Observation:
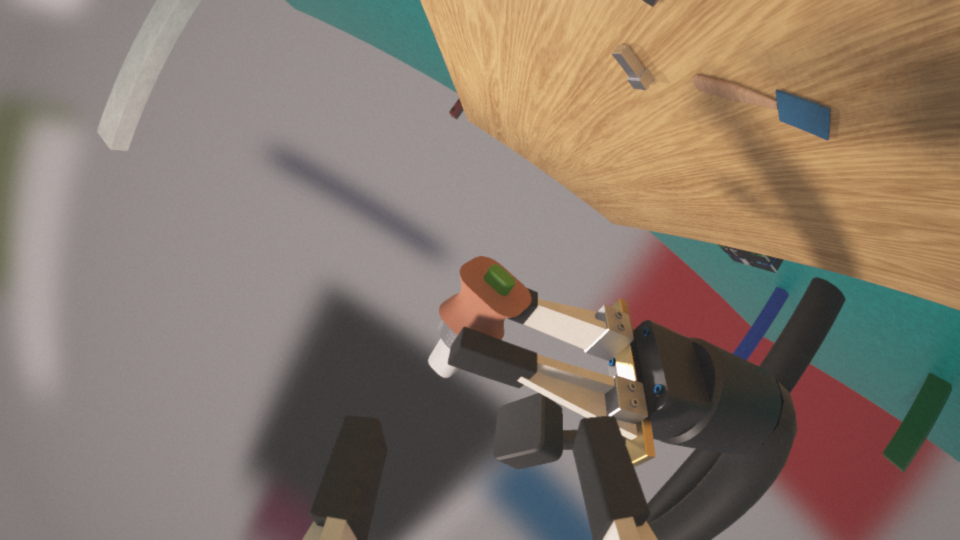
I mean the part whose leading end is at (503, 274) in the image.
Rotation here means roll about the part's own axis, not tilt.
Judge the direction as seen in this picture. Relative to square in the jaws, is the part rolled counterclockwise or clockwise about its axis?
Clockwise
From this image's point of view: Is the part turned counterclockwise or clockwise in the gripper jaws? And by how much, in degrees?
30.6 deg clockwise
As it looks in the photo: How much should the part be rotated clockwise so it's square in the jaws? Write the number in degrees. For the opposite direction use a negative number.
-30.6
